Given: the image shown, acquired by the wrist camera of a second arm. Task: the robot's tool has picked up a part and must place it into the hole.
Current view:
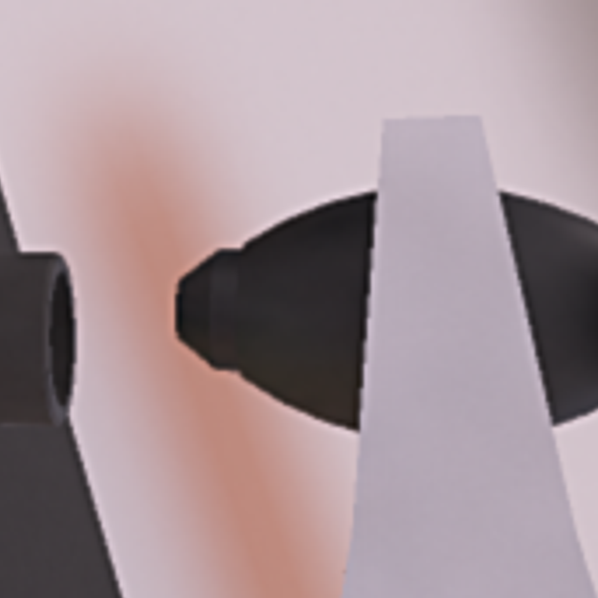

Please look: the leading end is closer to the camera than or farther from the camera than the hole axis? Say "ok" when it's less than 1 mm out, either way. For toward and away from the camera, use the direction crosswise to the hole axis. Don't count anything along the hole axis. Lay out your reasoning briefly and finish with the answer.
Leading end at (179, 309), hole at (62, 339)
Gap along the axis ≈ 9.7 mm
Pushed straight in, it lands at (68, 310)
Its miss has a component of 6.2 px farther from the camera
Scale that way ≈ 2.03 px/mm
Offset = 6.2 / 2.03 = 3.1 mm
So: farther
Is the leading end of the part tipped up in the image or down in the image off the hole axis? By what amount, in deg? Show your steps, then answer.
Leading end at (179, 309)
30 mm back along its center line: (547, 316)
If it were straight, that would be at (546, 306)
The difference has a component of 9.9 px down in the image
At about 12.19 px/mm, that's 9.9 / 12.19 = 0.8 mm
Its back end leans asin(0.8 / 30) = 2° that way, so its leading end points up in the image
So: 2 degrees up
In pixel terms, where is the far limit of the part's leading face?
(183, 309)
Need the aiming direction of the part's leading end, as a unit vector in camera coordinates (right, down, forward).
[-0.95, -0.02, 0.30]
